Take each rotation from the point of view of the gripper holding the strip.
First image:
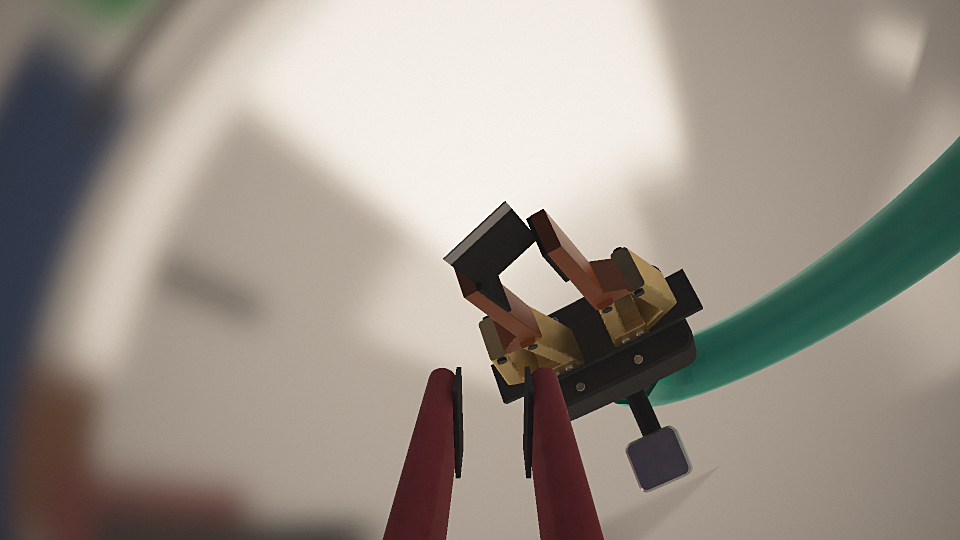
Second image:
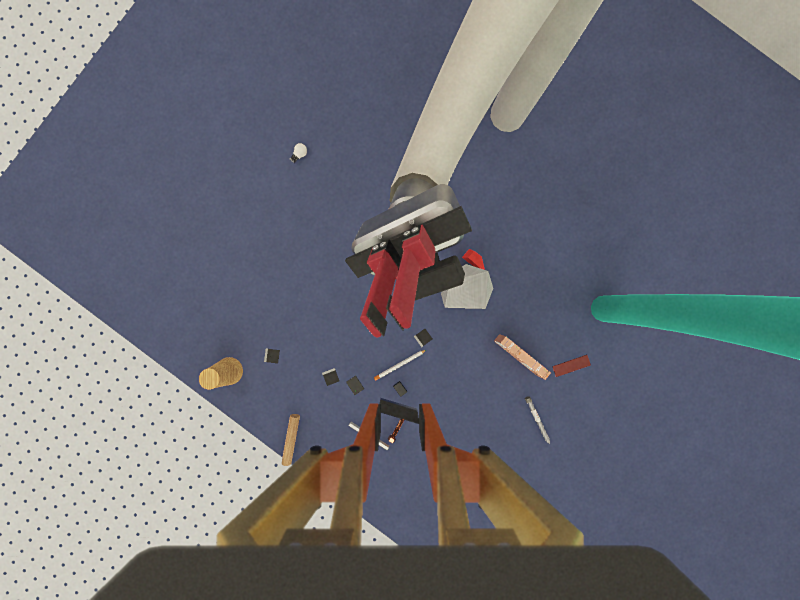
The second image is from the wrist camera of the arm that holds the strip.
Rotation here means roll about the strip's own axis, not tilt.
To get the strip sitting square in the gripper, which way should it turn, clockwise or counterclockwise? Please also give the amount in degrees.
counterclockwise, 17 degrees
